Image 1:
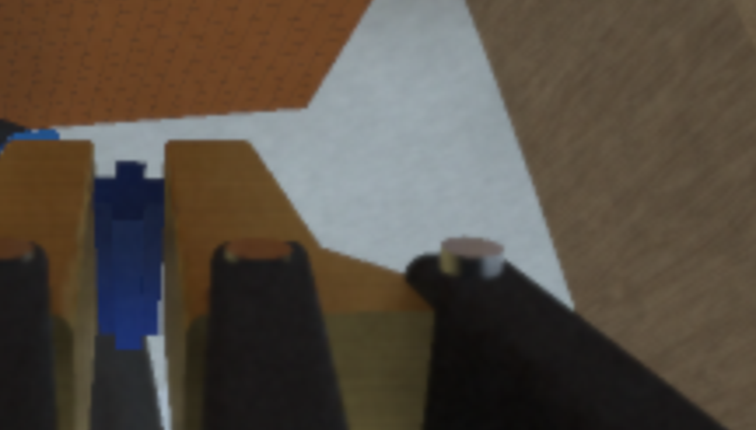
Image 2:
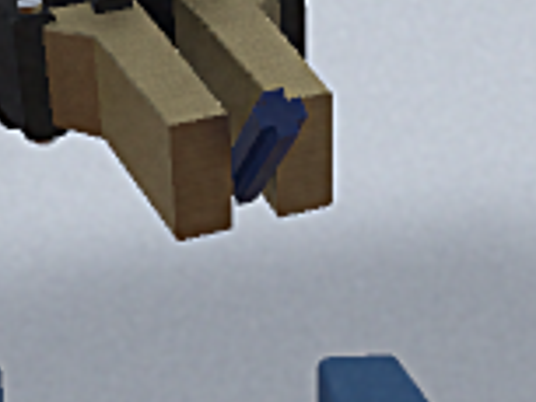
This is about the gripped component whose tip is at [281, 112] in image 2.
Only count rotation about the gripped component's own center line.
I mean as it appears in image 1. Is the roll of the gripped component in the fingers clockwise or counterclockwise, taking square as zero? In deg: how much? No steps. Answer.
Clockwise, 3°
